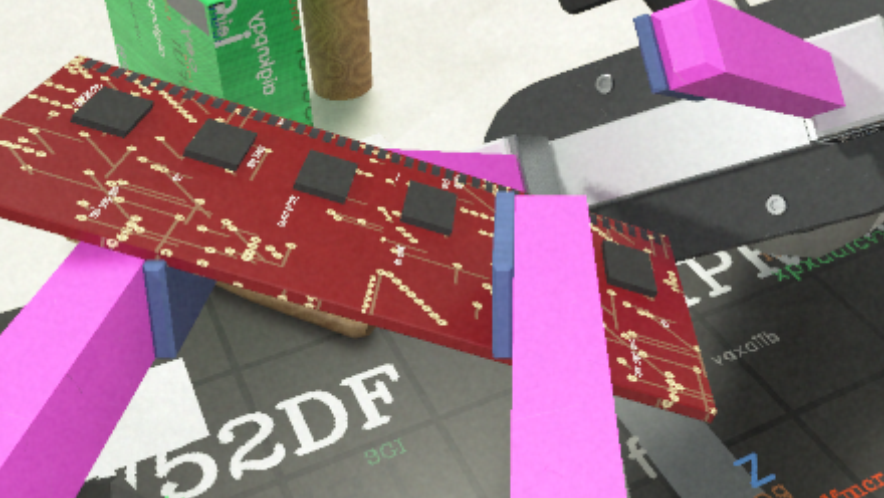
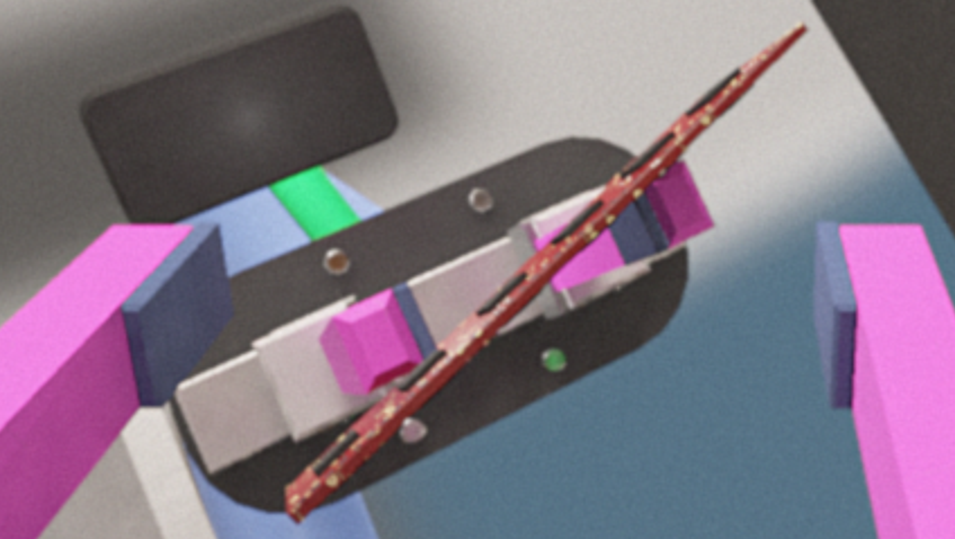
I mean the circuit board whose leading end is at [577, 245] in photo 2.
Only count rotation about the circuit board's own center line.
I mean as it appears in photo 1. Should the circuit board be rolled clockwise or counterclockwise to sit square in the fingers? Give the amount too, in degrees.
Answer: counterclockwise, 19 degrees
